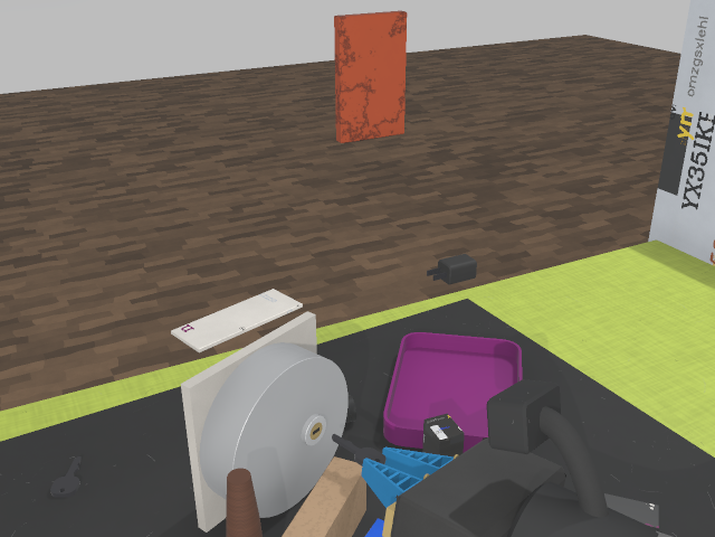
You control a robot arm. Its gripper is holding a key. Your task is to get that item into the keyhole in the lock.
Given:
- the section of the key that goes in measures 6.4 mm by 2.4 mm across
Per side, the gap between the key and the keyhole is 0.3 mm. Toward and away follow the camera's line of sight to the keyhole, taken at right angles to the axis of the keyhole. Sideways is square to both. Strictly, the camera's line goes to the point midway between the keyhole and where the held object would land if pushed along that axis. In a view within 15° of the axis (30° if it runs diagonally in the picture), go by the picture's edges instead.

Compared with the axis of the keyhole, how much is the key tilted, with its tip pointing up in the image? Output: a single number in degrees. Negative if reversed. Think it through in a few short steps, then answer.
Tip at (332, 435)
30 mm back along its center line: (368, 457)
If it were straight, that would be at (368, 453)
The difference has a component of 3.3 px down in the image
At about 1.59 px/mm, that's 3.3 / 1.59 = 2.1 mm
Its rear end leans asin(2.1 / 30) = 4° that way, so its tip points up in the image
Final answer: +4
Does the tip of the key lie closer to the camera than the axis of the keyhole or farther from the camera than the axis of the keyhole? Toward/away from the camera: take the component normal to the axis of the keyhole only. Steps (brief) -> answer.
Tip at (332, 435), keyhole at (316, 431)
Gap along the axis ≈ 14.7 mm
Pushed straight in, it lands at (316, 427)
Its miss has a component of 1.8 px closer to the camera
Scale that way ≈ 0.79 px/mm
Offset = 1.8 / 0.79 = 2.3 mm
Final answer: closer
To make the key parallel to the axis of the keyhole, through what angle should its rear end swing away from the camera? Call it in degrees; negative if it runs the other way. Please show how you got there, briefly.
If it were straight, the key would be seen about 59° from end-on
It's seen about 62° from end-on
Its rear end leans 62 - 59 = 3° farther from the camera, so its tip points closer to the camera
Final answer: -3
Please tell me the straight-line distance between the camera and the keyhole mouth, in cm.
52.8 cm
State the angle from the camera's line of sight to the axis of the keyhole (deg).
58
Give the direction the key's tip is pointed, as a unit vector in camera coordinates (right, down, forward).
[-0.77, -0.35, 0.53]
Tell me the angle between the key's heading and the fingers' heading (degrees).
5
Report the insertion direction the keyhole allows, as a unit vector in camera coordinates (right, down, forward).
[-0.78, -0.27, 0.56]
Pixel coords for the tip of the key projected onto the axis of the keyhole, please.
(332, 439)
